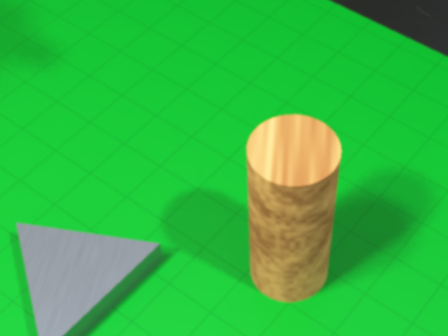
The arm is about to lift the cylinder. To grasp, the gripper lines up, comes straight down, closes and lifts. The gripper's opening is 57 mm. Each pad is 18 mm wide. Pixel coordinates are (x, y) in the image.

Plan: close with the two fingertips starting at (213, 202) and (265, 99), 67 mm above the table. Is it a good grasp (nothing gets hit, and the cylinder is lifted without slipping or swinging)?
No
